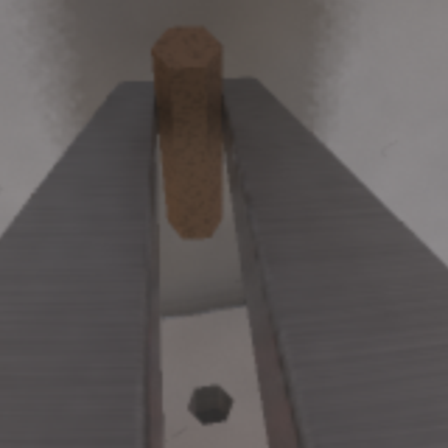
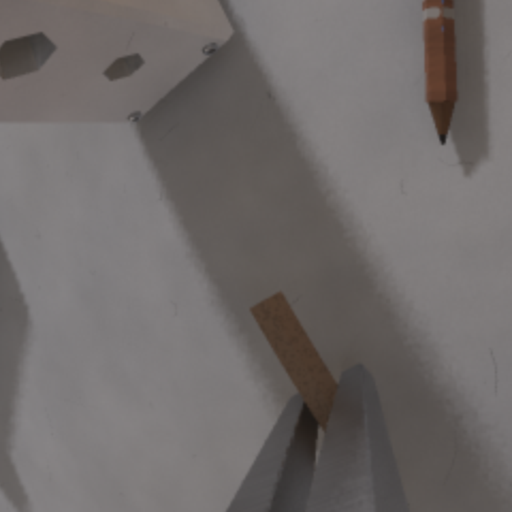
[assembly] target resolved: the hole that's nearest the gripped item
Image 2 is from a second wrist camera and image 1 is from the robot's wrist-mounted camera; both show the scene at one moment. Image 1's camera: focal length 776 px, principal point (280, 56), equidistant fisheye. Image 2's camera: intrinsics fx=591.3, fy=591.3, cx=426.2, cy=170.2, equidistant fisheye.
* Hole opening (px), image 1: (210, 404)
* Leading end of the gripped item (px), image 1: (195, 219)
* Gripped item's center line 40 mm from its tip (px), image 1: (186, 46)
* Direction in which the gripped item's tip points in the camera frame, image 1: [-0.05, 0.74, 0.67]
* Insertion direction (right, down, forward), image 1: [-0.06, 0.73, 0.68]
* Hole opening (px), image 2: (124, 67)
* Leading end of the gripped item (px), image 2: (265, 300)
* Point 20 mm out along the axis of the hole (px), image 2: (154, 139)
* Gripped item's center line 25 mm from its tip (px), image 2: (322, 395)
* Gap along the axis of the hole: 62.6 mm
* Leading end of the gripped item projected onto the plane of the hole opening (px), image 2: (152, 70)
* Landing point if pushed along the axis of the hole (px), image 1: (201, 367)
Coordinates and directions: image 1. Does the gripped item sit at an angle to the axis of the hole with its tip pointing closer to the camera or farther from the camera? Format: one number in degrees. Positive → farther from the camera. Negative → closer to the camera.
0
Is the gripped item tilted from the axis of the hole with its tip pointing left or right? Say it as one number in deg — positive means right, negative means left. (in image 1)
1
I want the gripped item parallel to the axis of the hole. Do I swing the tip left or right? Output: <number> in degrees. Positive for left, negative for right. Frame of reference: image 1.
1
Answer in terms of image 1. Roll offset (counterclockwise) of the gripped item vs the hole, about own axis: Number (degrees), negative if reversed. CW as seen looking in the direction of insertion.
-7
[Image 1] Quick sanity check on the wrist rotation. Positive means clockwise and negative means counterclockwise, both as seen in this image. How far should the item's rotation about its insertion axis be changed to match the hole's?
-7°
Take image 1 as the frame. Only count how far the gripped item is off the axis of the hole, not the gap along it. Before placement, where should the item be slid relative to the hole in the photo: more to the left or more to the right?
It should be slid more to the right.
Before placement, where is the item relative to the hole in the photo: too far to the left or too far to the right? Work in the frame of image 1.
It's too far to the left.
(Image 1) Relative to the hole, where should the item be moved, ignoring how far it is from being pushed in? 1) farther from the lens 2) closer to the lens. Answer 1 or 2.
2
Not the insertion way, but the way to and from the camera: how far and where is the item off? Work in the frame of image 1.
9.7 mm too far from the camera
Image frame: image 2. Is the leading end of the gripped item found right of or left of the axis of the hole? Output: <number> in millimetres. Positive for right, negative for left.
6.1
